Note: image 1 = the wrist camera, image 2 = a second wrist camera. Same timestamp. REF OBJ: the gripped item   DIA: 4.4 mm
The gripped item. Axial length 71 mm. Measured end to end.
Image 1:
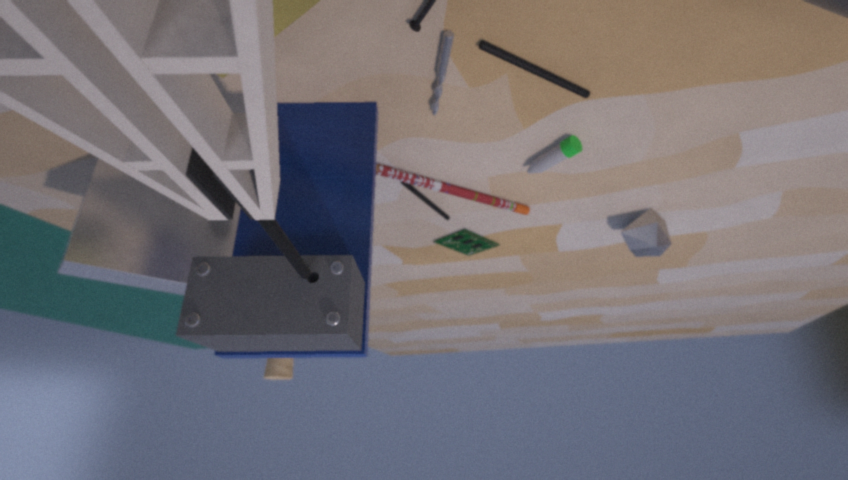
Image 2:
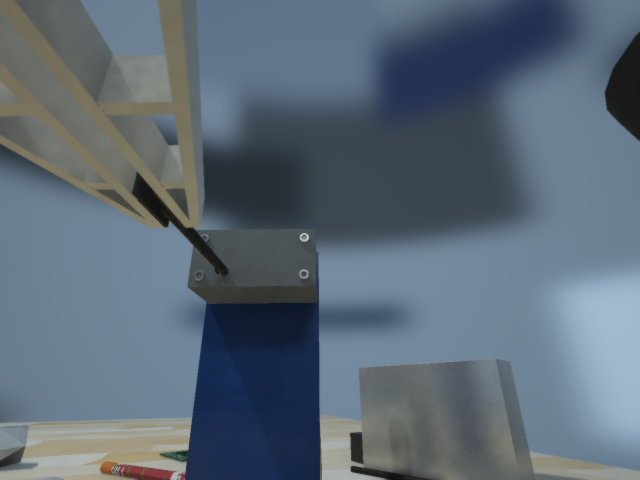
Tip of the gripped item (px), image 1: [305, 273]
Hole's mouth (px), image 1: [312, 277]
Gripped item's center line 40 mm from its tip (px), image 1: [271, 227]
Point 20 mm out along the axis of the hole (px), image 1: [298, 258]
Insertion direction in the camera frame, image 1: [0.00, 0.40, 0.92]
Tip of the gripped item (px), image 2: [224, 271]
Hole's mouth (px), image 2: [219, 269]
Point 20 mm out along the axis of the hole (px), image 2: [206, 254]
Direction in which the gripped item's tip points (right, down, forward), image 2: [0.00, 0.38, 0.93]
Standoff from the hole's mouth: 0 mm
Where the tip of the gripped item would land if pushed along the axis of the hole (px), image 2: [224, 271]
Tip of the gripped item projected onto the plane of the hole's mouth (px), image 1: [305, 274]
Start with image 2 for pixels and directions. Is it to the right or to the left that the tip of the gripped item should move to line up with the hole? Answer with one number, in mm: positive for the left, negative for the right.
3
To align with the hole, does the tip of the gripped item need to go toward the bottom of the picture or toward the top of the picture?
Up
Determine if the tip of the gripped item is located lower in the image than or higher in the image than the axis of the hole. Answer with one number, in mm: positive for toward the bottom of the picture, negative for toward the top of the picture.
1
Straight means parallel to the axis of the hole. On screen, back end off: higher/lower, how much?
Lower, 2°
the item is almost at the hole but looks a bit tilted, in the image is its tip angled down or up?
its tip is angled up.
